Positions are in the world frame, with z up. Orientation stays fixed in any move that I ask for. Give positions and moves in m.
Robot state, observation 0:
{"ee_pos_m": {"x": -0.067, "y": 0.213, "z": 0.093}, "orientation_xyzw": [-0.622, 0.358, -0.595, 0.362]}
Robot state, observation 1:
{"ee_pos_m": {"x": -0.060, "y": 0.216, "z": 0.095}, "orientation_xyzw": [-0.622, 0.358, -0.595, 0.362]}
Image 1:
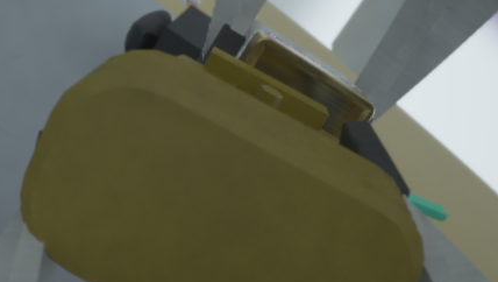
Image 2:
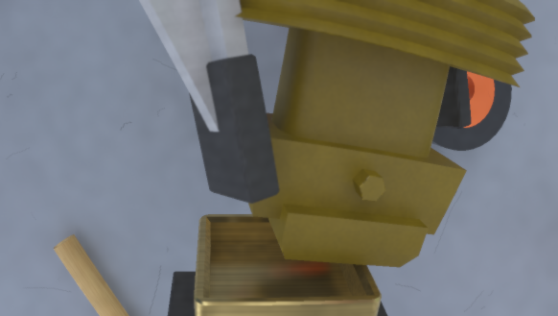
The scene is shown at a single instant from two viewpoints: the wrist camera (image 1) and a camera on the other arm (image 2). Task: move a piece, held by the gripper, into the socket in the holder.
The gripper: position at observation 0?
{"x": -0.067, "y": 0.213, "z": 0.093}
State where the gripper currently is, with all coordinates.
{"x": -0.060, "y": 0.216, "z": 0.095}
